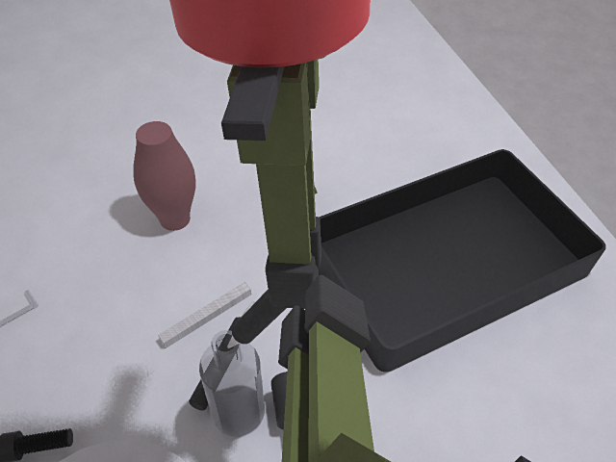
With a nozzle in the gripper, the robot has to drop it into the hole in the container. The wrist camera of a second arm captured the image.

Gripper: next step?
Swing the nozzle's tail end 26.4° left and 9.8° away from the camera, pivoting on its lower end. Shift the nozzle 1.4 mm left and 3.9 mm away from the camera. Then guide it straight in.

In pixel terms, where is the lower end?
(228,346)

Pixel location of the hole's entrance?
(225,342)

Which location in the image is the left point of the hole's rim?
(215,344)

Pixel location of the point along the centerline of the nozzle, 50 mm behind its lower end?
(267,308)

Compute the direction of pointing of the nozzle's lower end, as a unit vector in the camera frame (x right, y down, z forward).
[-0.48, 0.52, 0.70]

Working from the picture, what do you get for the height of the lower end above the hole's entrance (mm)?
1.5 mm

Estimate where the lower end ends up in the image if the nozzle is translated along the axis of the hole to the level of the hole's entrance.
(228,348)

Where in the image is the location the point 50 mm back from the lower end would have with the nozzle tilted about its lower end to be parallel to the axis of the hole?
(219,298)
